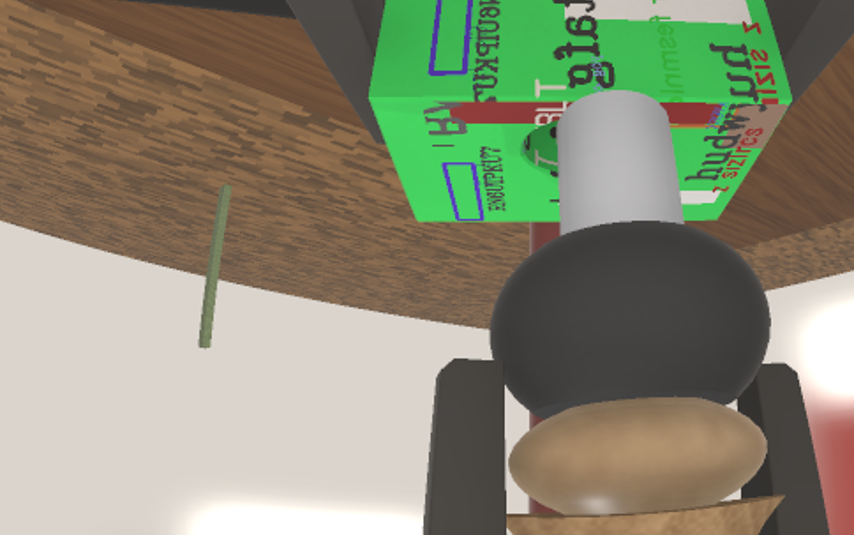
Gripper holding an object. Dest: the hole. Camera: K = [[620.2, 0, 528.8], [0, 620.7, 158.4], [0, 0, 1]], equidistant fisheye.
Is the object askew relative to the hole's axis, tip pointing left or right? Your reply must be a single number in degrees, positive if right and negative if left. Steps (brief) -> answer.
Tip at (612, 122)
30 mm back along its center line: (631, 346)
If it were straight, that would be at (627, 349)
The difference has a component of 3.8 px right
At about 8.92 px/mm, that's 3.8 / 8.92 = 0.4 mm
Its rear end leans asin(0.4 / 30) = 1° that way, so its tip points left
So: -1

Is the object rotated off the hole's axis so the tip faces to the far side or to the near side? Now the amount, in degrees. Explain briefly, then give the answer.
If it were straight, the object would be seen about 58° from end-on
It's seen about 56° from end-on
Its rear end leans 58 - 56 = 2° to the near side, so its tip points to the far side
So: Far side, 2°

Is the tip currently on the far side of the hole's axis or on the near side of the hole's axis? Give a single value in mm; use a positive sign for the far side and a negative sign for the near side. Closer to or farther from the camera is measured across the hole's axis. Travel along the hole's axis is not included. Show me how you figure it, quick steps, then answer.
Tip at (612, 122), hole at (579, 149)
Gap along the axis ≈ 0.5 mm
Pushed straight in, it lands at (612, 120)
Its miss has a component of 27.8 px to the near side
Scale that way ≈ 3.74 px/mm
Offset = 27.8 / 3.74 = 7.4 mm
So: -7.4

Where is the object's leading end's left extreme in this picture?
(559, 126)

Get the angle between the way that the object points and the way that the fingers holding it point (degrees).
0°
